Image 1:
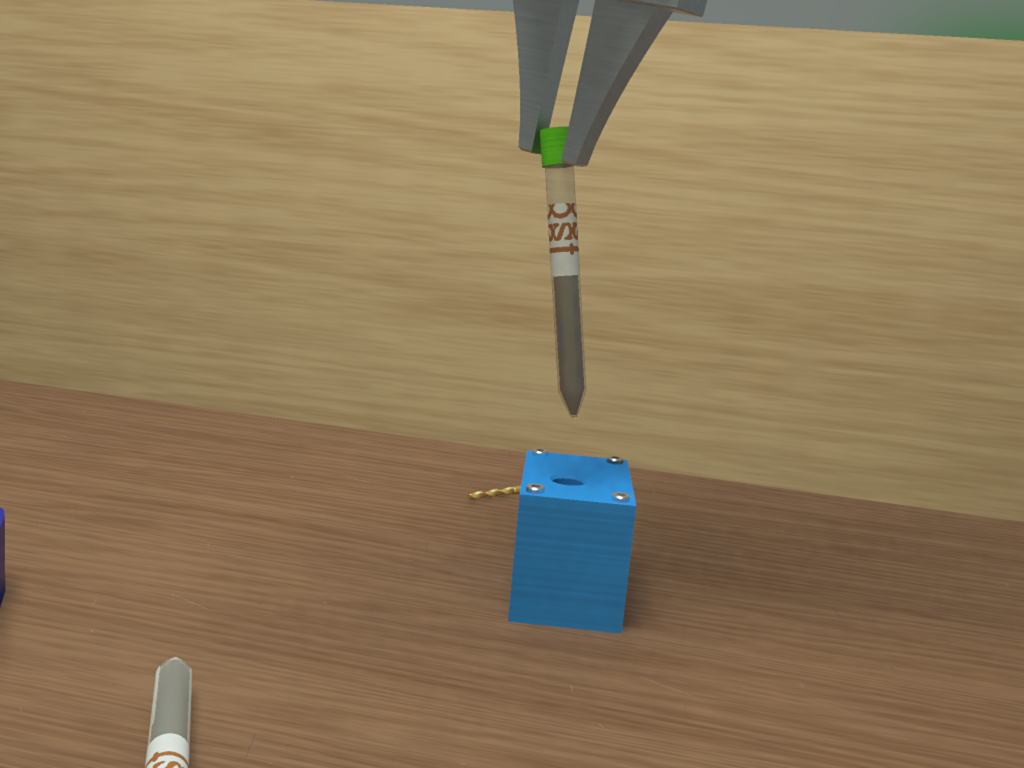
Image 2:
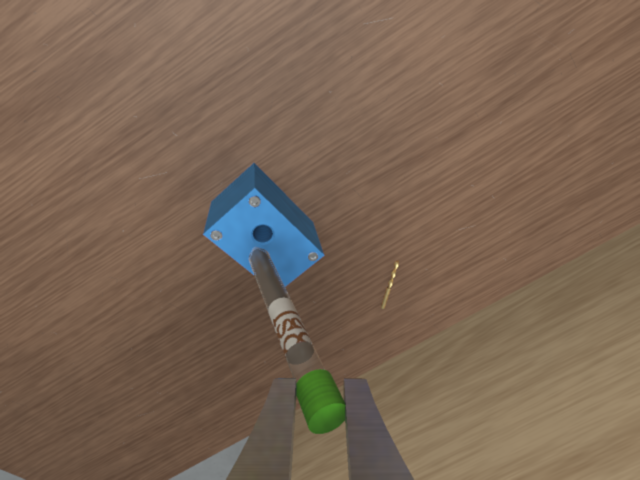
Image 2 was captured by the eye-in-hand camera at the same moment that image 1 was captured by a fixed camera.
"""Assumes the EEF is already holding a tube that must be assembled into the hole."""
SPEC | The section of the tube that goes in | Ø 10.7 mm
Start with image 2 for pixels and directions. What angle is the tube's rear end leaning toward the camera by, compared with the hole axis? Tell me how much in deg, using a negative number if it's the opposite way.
1
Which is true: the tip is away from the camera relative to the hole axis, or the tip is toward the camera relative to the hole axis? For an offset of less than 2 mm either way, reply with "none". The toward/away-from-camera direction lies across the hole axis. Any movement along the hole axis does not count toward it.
toward
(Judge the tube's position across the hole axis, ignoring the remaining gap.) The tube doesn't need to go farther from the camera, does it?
Yes, it does.
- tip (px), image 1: (573,416)
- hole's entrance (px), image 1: (568,480)
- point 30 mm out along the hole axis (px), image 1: (575,404)
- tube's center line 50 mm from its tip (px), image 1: (566,282)
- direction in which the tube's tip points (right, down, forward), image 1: [0.06, 1.00, 0.07]
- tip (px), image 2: (255,248)
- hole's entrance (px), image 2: (262,234)
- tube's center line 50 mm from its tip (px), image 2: (279,304)
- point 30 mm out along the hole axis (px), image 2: (264,260)
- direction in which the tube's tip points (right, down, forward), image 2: [-0.35, -0.45, 0.82]
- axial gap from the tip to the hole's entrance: 26.7 mm
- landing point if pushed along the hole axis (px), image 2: (254,226)
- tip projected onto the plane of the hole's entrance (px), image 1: (566,485)
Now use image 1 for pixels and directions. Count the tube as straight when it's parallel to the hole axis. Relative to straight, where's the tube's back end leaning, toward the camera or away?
It's leaning away from the camera.
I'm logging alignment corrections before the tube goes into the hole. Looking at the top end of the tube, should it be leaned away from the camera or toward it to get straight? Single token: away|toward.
toward
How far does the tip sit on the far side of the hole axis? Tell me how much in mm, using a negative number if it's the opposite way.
-7.4
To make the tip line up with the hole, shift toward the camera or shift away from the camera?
away
